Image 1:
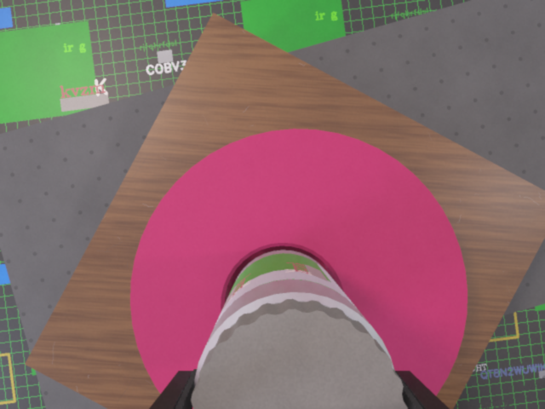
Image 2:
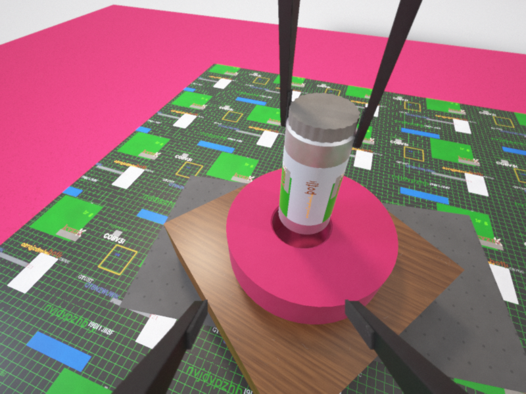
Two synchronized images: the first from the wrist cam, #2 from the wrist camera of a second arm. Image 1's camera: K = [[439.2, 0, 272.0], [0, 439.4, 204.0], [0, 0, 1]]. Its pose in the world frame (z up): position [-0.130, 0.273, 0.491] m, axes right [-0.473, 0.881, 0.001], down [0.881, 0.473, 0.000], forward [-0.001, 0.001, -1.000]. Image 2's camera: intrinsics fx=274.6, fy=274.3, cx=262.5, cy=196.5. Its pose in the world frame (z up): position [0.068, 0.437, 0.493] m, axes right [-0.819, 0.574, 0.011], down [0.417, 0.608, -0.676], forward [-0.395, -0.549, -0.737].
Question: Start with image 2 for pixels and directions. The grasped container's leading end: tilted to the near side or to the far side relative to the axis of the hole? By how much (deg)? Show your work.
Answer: If it were straight, the grasped container would be seen about 40° from end-on
It's seen about 40° from end-on
Its tail end leans 40 - 40 = 0°
Answer: 0°
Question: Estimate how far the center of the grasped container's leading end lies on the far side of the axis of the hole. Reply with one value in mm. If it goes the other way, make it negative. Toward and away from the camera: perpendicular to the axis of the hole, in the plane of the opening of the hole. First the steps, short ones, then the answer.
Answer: Image 2: leading end at (303, 214), hole at (301, 222)
Image 1: leading end at (283, 302), hole at (282, 305)
Let g be the gap along the axis, d the offset away from image 2's camera, and s the offset to the right in image 2
s ≈ 1.0 mm
In image 2 it looks 9.3 mm out along the axis: 0.62 g + 0.79 d = 9.3
In image 1 it looks -1.4 mm out along the axis: 0.22 g - 0.97 d - 0.11 s = -1.4
Solving: g = 10.3 mm, d = 3.7 mm
Answer: 3.7
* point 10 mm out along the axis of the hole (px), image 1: (283, 309)
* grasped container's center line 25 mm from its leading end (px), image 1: (285, 313)
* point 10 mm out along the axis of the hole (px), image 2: (302, 216)
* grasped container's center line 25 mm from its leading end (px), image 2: (306, 199)
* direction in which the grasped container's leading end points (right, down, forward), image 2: [-0.01, 0.68, 0.74]
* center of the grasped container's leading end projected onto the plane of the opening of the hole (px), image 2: (302, 219)
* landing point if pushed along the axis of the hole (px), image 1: (283, 298)
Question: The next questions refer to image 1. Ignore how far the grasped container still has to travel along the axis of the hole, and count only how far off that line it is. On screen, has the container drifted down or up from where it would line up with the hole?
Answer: Up
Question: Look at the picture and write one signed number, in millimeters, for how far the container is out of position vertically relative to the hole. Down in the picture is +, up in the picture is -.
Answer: -3.9 mm
